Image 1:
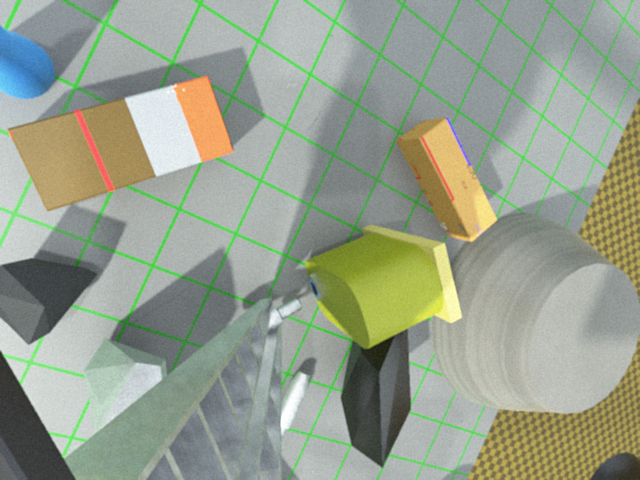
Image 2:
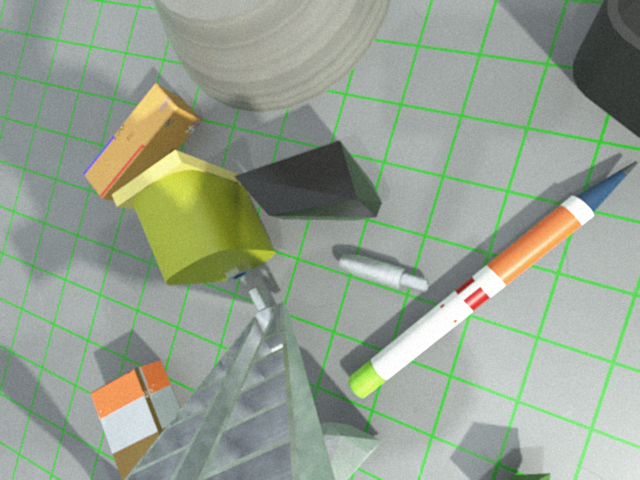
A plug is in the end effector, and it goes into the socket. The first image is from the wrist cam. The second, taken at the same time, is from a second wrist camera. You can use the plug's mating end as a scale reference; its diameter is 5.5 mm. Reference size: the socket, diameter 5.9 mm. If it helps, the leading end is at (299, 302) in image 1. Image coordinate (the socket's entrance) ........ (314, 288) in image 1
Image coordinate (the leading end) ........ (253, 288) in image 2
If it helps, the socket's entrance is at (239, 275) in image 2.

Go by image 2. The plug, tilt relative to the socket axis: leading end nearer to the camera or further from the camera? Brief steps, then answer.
If it were straight, the plug would be seen about 81° from end-on
It's seen about 76° from end-on
Its back end leans 81 - 76 = 5° nearer to the camera, so its leading end points further from the camera
Final answer: Further
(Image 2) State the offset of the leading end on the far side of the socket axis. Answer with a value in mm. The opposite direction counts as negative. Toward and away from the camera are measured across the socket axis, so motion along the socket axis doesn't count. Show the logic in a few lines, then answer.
Image 2: leading end at (253, 288), socket at (239, 275)
Image 1: leading end at (299, 302), socket at (314, 288)
Let g be the gap along the axis, d the offset away from image 2's camera, and s the offset to the right in image 2
s ≈ 3.1 mm
In image 2 it looks 7.4 mm out along the axis: 0.98 g + 0.2 d = 7.4
In image 1 it looks 3.2 mm across the axis (down is positive): -0.74 d + 0.67 s = 3.2
Solving: g = 7.9 mm, d = -1.5 mm
Final answer: -1.5
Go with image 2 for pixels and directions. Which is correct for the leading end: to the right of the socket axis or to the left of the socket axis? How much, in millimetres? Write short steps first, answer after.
Leading end at (253, 288), socket at (239, 275)
Gap along the axis ≈ 7.9 mm
Pushed straight in, it lands at (246, 271)
Its miss has a component of 7.5 px to the right
Scale that way ≈ 2.38 px/mm
Offset = 7.5 / 2.38 = 3.2 mm
Final answer: 3.2 mm right
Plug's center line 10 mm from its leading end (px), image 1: (279, 314)
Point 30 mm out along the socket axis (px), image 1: (248, 317)
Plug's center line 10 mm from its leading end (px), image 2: (263, 309)
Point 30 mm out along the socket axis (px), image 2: (268, 339)
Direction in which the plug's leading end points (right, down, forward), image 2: [-0.46, -0.84, 0.28]
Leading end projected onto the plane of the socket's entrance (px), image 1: (316, 295)
